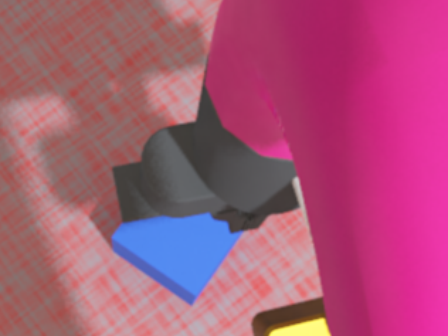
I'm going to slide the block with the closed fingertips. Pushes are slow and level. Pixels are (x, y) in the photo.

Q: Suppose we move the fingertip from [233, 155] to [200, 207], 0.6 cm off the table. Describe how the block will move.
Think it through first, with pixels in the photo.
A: In the photo, it goes mostly down.
The center of mass is at [181, 232]. Projected to the push's height, it's at [180, 237].
The push's line passes through the center of mass.
Pushing down, through the center of mass, slides it with almost no turn.
Answer: It slides along with almost no turn.
